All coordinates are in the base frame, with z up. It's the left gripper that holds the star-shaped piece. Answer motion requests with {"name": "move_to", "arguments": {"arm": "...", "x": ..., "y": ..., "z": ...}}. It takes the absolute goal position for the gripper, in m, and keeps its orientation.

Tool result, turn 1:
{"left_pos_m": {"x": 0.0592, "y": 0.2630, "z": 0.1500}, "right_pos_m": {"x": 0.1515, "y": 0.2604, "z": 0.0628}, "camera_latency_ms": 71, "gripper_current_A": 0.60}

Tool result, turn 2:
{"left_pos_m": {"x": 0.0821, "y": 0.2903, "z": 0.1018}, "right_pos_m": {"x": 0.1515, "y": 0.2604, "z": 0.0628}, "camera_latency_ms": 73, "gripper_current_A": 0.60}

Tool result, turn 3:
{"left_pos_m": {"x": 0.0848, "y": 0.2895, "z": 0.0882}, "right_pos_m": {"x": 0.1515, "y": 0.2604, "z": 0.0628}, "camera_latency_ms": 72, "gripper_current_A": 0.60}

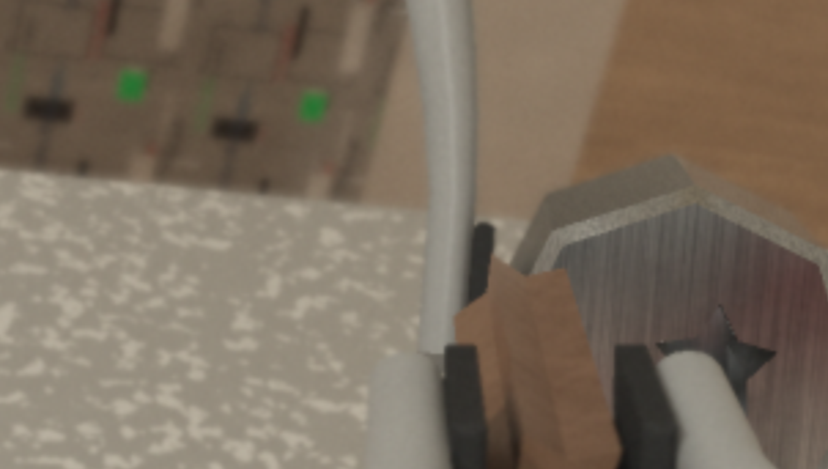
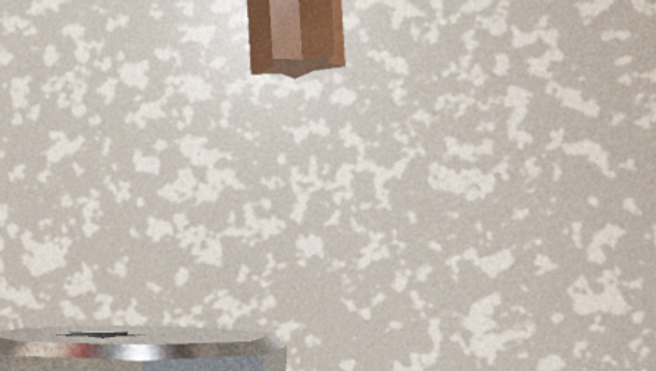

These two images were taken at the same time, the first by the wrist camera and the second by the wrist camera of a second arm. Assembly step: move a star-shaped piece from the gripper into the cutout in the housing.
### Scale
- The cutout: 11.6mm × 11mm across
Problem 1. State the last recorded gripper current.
0.60 A
